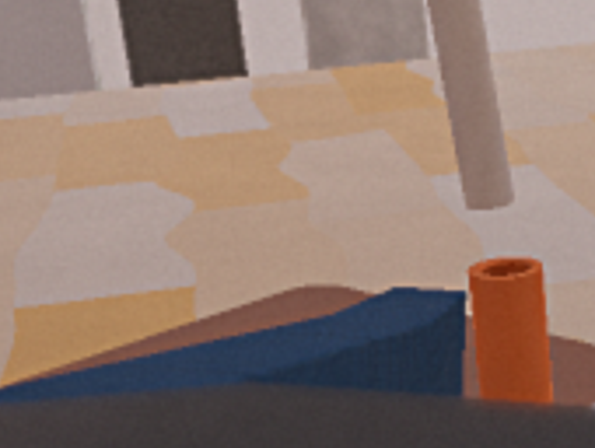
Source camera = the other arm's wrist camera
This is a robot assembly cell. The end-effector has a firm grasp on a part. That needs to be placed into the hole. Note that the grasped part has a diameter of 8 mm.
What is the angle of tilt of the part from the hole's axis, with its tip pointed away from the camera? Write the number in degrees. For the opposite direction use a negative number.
1
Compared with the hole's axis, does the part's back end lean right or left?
left
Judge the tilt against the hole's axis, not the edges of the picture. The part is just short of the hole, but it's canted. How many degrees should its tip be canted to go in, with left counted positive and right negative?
+5°
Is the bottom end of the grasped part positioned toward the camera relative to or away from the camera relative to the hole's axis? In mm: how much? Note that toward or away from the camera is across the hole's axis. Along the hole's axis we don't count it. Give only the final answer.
toward, 1 mm
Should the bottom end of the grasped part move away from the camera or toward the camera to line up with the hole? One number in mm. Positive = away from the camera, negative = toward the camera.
1
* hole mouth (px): (505, 267)
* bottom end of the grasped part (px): (490, 203)
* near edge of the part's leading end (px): (490, 209)
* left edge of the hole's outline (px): (480, 269)
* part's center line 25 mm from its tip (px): (462, 47)
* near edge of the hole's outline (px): (506, 274)
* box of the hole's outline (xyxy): [480, 260, 530, 275]
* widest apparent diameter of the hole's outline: 50 px
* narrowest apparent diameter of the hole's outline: 14 px
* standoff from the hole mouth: 11 mm
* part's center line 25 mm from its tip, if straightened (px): (476, 45)
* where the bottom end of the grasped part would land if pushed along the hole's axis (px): (496, 269)
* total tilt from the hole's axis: 5 degrees
